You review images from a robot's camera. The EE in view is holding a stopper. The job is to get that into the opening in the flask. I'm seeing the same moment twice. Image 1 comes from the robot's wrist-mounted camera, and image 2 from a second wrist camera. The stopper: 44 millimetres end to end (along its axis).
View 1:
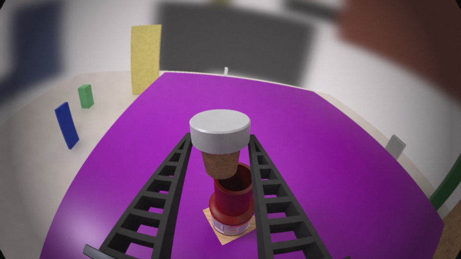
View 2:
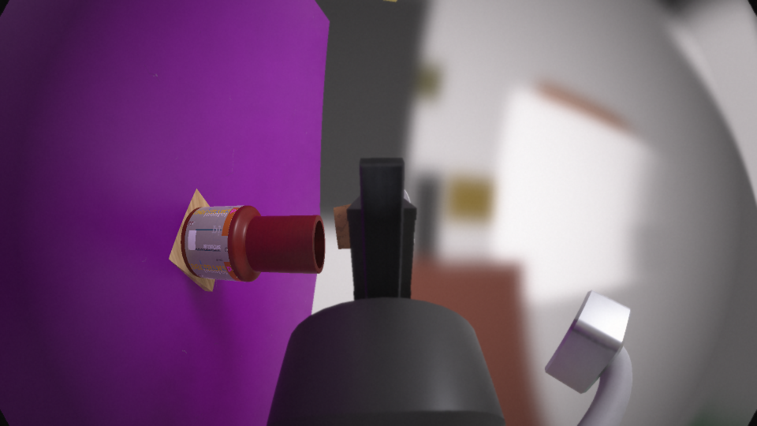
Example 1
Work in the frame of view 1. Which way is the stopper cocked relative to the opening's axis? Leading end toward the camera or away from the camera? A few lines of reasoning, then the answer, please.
Leading end at (221, 168)
30 mm back along its center line: (220, 136)
If it were straight, that would be at (221, 140)
The difference has a component of 4.4 px away from the camera
At about 0.87 px/mm, that's 4.4 / 0.87 = 5.1 mm
Its tail end leans asin(5.1 / 30) = 10° that way, so its leading end points toward the camera
Final answer: toward

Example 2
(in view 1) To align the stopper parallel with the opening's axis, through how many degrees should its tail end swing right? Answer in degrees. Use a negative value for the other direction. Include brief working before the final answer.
Leading end at (221, 168)
30 mm back along its center line: (220, 136)
If it were straight, that would be at (221, 140)
The difference has a component of 1.3 px left
At about 1.39 px/mm, that's 1.3 / 1.39 = 0.9 mm
Its tail end leans asin(0.9 / 30) = 2° that way, so its leading end points right
Final answer: 2

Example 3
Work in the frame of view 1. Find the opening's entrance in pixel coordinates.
(235, 176)

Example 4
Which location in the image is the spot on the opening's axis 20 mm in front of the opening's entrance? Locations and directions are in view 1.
(236, 161)

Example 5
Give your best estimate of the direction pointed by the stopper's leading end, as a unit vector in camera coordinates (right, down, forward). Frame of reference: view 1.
[-0.01, 0.90, 0.43]

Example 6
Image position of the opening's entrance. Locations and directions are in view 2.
(319, 244)

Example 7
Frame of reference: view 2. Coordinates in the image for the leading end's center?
(335, 228)

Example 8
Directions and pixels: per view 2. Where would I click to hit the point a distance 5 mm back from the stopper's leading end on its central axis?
(343, 227)

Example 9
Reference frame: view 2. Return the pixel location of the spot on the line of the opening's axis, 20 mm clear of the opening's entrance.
(350, 244)

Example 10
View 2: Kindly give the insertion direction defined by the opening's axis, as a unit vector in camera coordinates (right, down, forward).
[-1.00, 0.02, -0.01]

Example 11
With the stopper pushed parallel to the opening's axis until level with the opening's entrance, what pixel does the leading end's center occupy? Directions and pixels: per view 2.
(317, 228)

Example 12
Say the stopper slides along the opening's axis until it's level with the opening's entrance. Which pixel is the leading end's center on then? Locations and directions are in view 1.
(221, 177)
